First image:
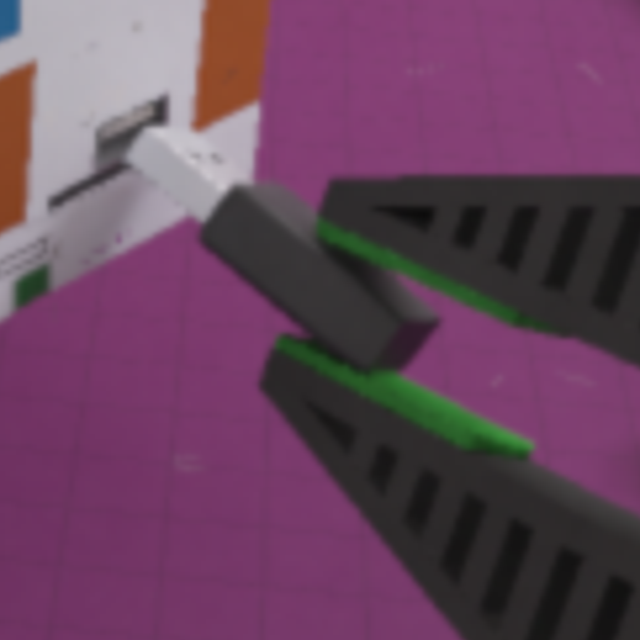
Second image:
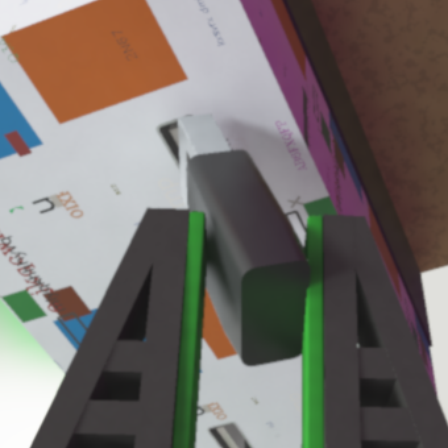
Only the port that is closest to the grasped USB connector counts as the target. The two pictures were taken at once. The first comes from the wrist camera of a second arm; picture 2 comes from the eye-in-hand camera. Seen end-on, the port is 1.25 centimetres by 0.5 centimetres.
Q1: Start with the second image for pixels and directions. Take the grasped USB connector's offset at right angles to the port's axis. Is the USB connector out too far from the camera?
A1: No
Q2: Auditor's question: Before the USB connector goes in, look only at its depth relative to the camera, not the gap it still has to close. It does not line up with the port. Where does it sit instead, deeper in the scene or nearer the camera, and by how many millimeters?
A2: Nearer the camera, 2 mm
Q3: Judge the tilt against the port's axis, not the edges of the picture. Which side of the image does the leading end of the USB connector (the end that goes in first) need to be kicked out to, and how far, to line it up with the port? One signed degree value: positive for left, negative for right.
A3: -17°
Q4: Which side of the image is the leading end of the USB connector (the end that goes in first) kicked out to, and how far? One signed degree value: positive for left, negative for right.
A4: 17°
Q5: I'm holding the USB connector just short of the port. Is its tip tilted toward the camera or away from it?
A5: Away from the camera.
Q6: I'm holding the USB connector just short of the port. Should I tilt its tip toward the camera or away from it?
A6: Toward the camera.
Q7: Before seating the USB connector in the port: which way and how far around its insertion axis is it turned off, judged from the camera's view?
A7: clockwise 24°
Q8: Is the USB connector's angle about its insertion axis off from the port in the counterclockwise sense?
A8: No.
